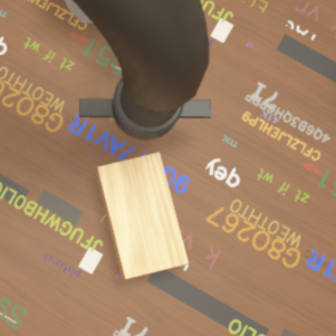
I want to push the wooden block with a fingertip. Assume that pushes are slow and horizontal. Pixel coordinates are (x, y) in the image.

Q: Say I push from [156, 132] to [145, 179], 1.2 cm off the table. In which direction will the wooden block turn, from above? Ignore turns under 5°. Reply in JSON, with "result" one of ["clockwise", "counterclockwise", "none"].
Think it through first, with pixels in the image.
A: In the image, it goes mostly down.
The center of mass is at [140, 216].
The push's line passes through the center of mass.
Pushing down, through the center of mass, slides it with almost no turn.
Answer: {"result": "none"}
